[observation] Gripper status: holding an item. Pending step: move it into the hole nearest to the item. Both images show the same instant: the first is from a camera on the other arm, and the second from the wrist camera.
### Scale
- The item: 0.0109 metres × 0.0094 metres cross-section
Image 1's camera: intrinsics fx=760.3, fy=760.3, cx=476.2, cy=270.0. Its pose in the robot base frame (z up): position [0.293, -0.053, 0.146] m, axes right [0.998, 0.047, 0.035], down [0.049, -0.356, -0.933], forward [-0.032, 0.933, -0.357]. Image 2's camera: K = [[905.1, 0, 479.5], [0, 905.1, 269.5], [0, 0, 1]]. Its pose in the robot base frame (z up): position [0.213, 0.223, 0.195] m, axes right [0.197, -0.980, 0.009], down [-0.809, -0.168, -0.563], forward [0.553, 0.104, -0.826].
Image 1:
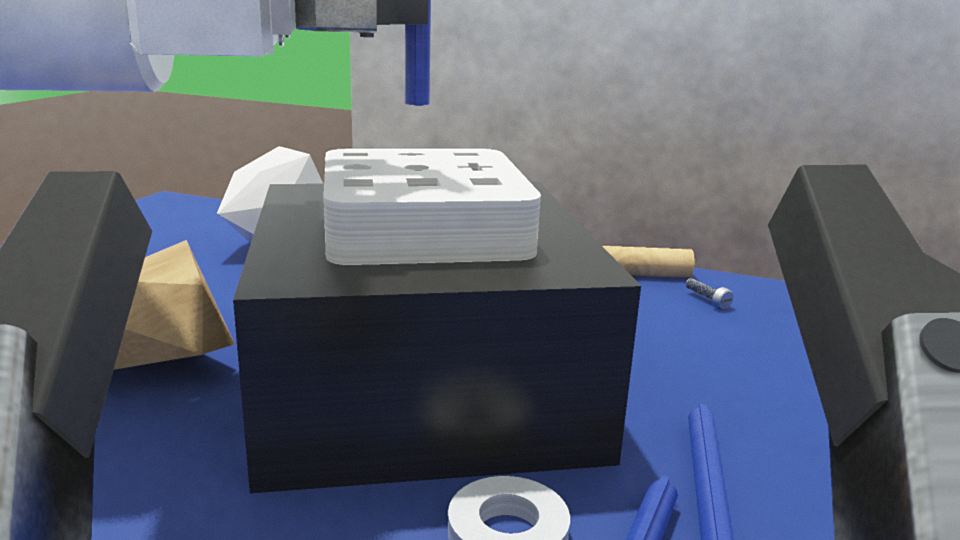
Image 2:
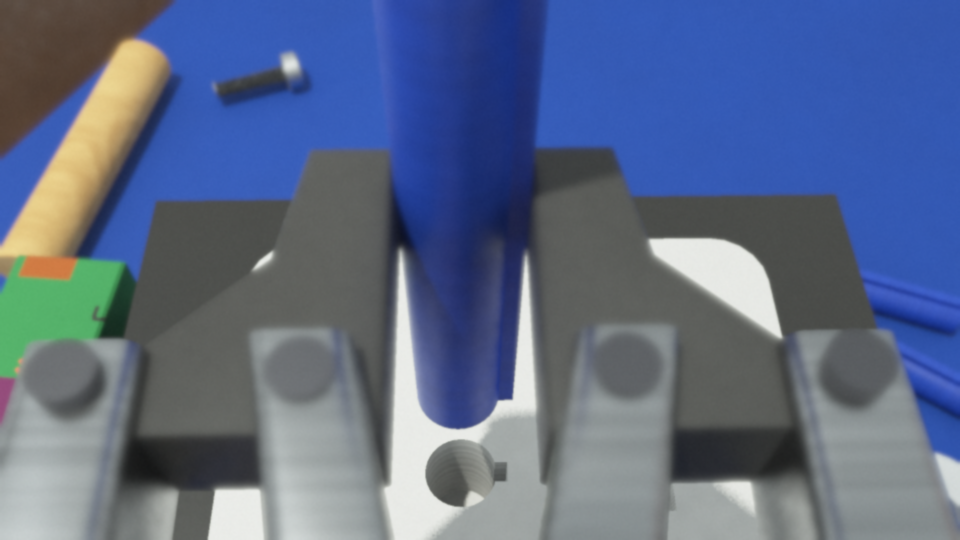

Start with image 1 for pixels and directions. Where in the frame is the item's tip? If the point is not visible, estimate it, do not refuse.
(417, 103)
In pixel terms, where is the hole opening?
(416, 167)
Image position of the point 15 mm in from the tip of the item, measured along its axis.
(417, 62)
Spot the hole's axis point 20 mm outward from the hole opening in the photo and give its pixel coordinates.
(417, 115)
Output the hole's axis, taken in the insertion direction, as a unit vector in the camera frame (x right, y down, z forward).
[-0.03, 0.93, 0.36]
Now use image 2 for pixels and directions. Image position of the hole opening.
(460, 472)
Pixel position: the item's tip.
(458, 391)
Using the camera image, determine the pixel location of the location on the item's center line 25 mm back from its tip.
(454, 267)
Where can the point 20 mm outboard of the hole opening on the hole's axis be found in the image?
(459, 408)
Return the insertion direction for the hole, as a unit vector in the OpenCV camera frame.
[-0.01, 0.56, 0.83]
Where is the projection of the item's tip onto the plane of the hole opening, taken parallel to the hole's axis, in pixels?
(460, 472)
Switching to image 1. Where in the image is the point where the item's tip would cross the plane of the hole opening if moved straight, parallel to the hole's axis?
(416, 167)
